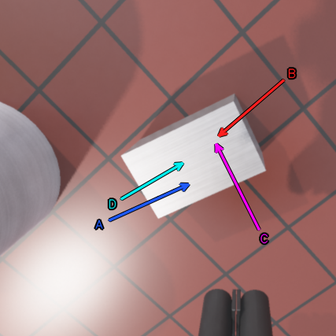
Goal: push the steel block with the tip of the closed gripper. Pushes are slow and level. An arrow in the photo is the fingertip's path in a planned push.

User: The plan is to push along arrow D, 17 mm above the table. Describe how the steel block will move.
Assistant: It slides along with almost no turn.
